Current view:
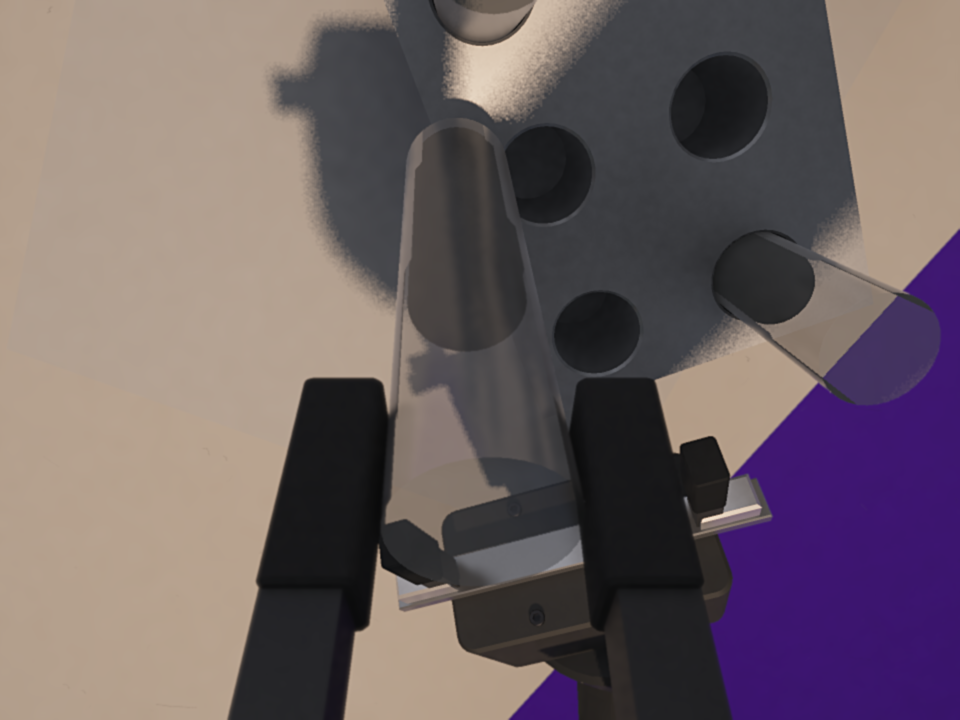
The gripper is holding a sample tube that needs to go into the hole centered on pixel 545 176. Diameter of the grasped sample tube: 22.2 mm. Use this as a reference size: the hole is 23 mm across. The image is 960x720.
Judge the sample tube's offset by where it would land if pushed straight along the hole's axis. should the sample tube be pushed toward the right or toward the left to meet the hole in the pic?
toward the right
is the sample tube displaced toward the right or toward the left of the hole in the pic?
toward the left
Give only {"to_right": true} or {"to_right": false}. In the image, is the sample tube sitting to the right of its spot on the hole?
{"to_right": false}
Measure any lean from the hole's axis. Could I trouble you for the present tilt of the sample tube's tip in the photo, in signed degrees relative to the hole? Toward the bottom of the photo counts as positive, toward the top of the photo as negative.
-17°
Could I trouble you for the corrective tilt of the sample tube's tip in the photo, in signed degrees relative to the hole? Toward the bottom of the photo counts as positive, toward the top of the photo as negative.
+17°
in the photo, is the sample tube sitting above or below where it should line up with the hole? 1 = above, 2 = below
1
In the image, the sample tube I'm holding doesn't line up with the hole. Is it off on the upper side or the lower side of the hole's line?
upper
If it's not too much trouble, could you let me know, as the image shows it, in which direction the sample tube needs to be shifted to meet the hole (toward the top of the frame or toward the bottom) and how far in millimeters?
Toward the bottom of the frame, 4 mm
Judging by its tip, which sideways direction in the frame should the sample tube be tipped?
Right
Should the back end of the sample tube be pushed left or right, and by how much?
Left, 2°
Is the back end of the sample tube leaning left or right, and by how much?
Right, 2°
